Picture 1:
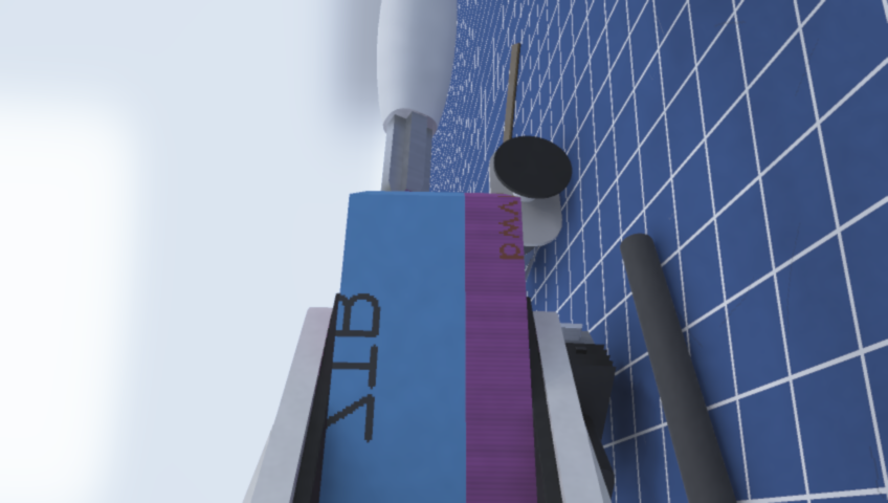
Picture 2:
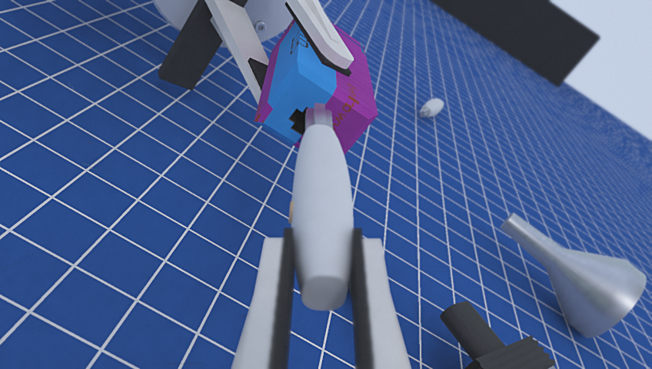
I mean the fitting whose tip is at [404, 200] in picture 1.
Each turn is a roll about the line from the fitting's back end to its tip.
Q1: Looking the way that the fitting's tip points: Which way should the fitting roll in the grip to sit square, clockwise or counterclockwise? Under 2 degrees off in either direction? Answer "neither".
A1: Counterclockwise
